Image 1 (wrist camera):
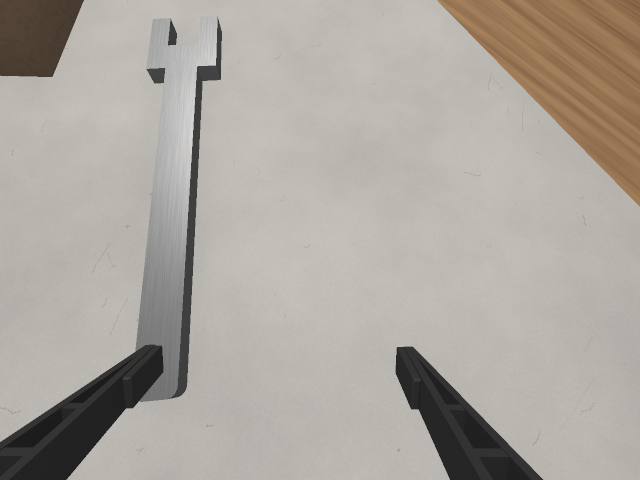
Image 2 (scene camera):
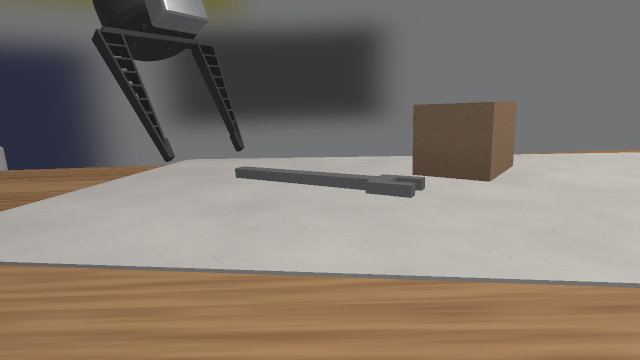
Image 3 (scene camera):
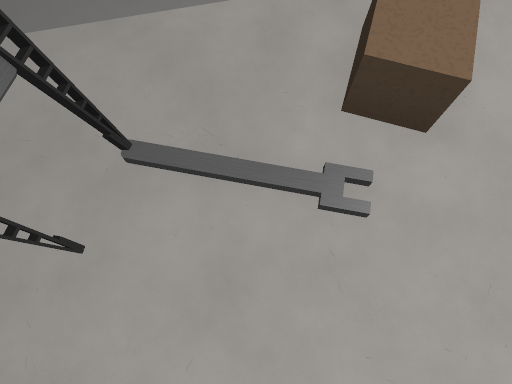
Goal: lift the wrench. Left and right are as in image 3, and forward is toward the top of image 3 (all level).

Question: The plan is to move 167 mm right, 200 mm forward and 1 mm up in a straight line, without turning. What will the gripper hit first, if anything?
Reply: Nothing
